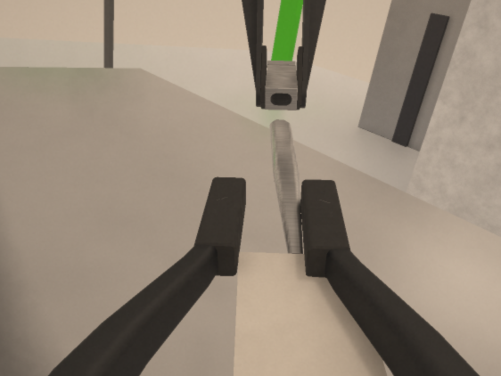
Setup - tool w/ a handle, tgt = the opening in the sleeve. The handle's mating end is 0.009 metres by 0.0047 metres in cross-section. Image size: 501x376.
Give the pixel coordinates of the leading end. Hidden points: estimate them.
[279, 122]
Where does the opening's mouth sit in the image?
[281, 99]
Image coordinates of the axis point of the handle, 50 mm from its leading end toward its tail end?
[286, 181]
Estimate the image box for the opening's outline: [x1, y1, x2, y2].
[270, 93, 291, 105]
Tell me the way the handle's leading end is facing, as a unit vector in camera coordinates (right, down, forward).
[-0.02, -0.57, 0.82]
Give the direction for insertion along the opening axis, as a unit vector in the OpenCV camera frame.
[0.03, -0.57, 0.82]
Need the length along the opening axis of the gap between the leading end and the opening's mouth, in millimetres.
24.6 mm
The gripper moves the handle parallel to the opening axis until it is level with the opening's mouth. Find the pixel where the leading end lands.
[280, 102]
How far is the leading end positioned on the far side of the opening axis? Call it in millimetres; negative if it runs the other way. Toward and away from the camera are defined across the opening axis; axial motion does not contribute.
1.3
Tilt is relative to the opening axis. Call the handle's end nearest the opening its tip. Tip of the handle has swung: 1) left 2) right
1
